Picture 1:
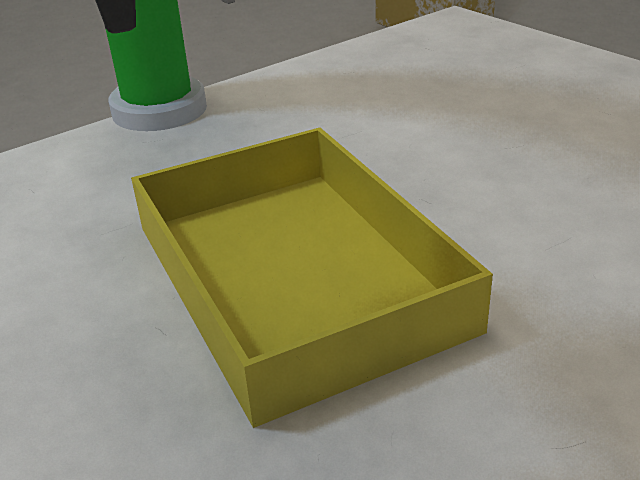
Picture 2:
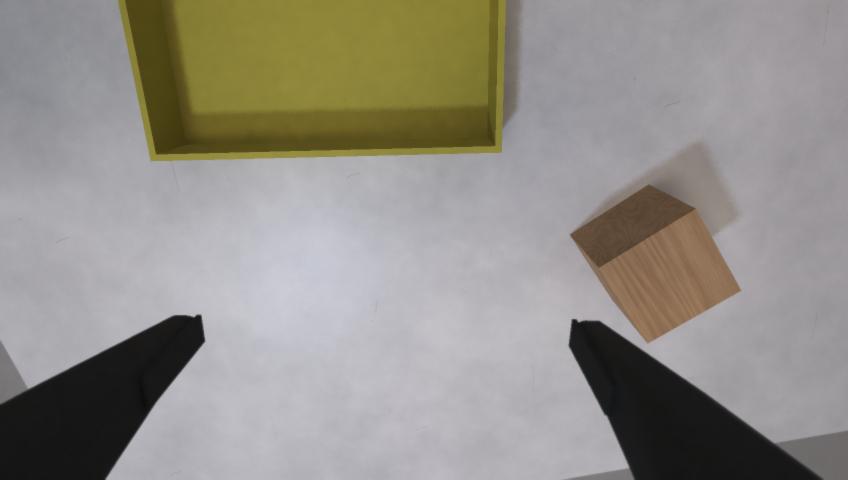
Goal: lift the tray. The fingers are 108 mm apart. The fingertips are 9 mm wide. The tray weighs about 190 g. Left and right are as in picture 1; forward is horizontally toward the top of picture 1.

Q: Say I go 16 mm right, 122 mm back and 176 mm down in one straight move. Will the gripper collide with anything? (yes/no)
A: yes
